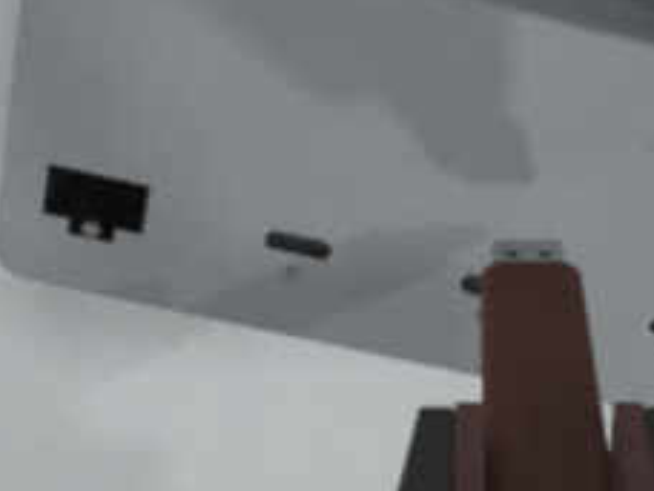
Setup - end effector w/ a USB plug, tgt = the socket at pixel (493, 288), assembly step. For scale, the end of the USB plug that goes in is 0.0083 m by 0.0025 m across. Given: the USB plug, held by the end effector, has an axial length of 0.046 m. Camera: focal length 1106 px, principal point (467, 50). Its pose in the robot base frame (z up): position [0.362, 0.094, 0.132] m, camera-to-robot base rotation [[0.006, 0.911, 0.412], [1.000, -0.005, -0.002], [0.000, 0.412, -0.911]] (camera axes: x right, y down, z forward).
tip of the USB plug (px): (527, 247)
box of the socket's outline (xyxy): [459, 274, 526, 302]
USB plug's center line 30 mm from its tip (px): (543, 439)
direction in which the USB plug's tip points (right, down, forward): [0.00, -0.41, 0.91]
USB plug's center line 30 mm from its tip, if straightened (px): (543, 439)

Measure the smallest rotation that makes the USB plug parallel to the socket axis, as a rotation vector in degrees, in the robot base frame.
[0, 0, 0]

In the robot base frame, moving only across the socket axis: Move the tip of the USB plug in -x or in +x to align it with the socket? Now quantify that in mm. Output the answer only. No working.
+x, 12.5 mm

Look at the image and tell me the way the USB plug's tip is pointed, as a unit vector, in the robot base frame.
[0.00, 0.00, -1.00]

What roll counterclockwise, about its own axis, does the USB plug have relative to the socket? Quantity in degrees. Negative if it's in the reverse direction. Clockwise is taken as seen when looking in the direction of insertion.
15

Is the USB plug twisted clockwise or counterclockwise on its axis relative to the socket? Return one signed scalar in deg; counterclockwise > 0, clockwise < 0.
15

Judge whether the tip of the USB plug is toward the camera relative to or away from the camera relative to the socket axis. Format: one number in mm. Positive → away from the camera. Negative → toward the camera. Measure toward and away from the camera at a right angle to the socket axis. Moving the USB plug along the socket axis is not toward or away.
-12.3

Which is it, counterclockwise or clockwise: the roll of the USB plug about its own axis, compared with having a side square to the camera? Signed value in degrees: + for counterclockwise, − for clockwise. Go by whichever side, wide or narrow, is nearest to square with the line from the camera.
-5
